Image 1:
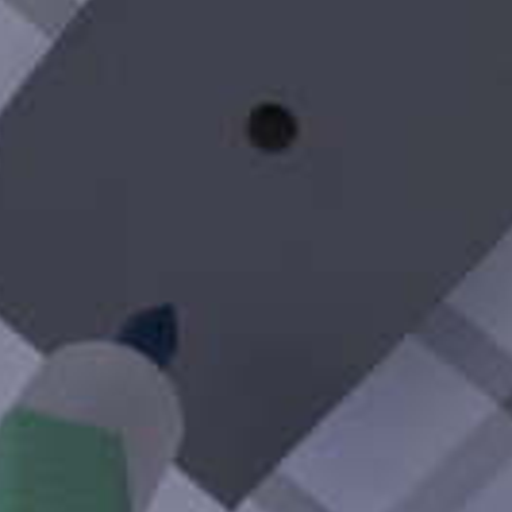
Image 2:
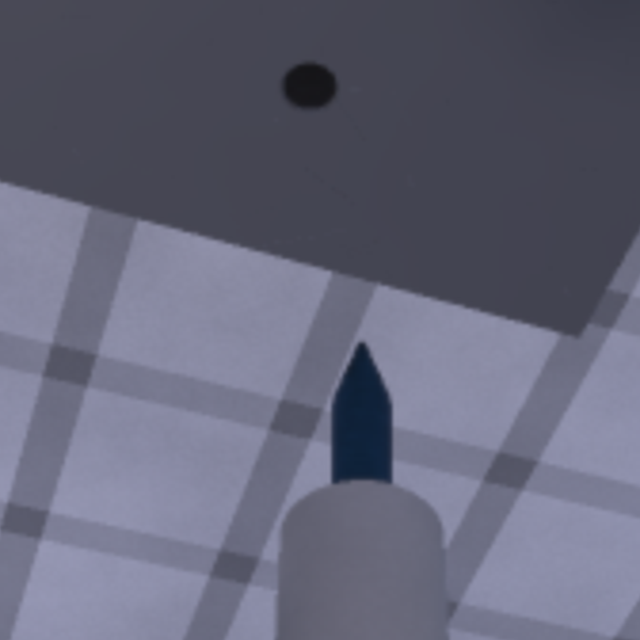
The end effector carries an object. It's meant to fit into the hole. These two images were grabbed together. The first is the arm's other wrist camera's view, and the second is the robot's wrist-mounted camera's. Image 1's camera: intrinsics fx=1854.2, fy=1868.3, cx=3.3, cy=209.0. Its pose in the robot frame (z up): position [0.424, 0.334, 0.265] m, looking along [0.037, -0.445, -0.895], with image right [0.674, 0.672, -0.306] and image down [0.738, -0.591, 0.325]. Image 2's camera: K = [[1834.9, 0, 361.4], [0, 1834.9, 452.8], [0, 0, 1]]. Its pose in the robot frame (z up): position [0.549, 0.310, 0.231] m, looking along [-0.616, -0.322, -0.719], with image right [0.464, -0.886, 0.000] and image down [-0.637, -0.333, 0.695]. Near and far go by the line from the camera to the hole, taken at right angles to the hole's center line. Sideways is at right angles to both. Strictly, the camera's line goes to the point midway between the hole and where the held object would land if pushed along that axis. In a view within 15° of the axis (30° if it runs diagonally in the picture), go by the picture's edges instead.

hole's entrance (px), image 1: [271, 129]
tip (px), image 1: [169, 306]
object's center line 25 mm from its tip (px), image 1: [104, 414]
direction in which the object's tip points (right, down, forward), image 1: [0.31, -0.33, 0.89]
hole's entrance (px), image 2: [309, 88]
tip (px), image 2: [361, 344]
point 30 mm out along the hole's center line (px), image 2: [303, 253]
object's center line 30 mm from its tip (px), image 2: [361, 580]
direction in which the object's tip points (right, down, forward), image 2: [0.00, -0.70, 0.72]
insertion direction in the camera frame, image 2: [0.00, -0.70, 0.72]
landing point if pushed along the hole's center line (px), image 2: [361, 91]
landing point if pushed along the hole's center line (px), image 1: [251, 170]
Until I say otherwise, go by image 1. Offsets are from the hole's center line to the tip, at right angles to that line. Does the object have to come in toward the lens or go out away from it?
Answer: in
